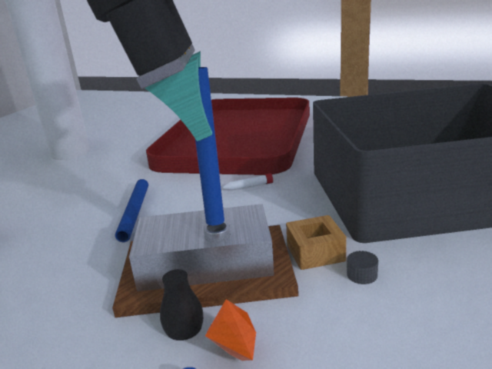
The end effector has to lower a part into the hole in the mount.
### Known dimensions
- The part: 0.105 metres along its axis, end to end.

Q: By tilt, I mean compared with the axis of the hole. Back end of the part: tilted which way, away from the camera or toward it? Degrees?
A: Away from the camera, 5°
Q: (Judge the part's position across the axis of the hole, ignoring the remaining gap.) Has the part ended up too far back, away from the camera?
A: Yes
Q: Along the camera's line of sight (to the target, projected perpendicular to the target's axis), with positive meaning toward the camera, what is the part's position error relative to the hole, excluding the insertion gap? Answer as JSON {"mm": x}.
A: {"mm": -3.5}
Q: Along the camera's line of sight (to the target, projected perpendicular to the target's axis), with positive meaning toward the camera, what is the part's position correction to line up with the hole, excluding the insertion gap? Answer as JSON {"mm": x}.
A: {"mm": 3.5}
